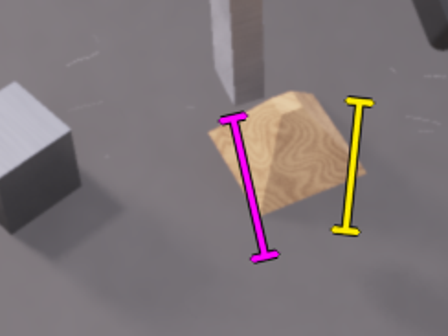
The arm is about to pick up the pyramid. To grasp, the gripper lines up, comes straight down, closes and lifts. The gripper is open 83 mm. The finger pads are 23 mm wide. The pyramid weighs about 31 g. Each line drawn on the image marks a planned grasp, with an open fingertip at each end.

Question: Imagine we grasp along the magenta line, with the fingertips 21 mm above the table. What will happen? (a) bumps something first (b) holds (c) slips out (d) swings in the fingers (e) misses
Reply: a
